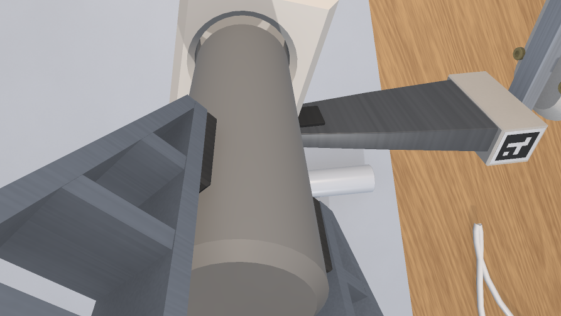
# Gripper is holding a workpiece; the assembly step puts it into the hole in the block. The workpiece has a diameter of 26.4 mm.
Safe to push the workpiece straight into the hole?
Yes. It's lined up and straight, so slide it straight in.

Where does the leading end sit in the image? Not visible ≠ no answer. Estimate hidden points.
(242, 65)

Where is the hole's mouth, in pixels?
(242, 65)

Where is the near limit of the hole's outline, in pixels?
(242, 18)

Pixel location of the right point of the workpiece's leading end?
(280, 66)

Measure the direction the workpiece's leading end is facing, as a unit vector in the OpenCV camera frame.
[0.00, -0.63, 0.78]

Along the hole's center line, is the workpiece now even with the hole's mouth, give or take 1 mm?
yes

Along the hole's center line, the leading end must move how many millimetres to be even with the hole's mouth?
0 mm

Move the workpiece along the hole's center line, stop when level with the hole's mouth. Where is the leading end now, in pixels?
(242, 65)
